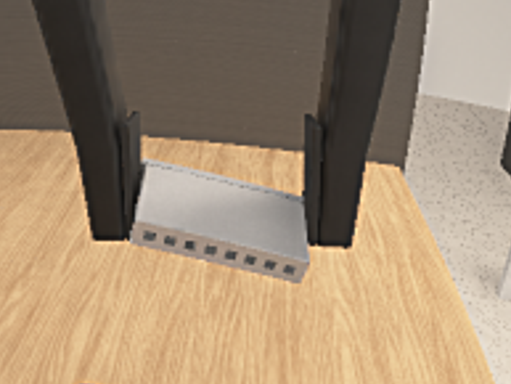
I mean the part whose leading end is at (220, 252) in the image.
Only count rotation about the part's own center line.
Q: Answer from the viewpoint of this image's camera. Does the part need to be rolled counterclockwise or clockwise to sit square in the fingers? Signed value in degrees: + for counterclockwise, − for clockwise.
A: 15
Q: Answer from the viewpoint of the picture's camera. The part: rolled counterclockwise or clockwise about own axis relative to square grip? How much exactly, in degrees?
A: 15 deg clockwise
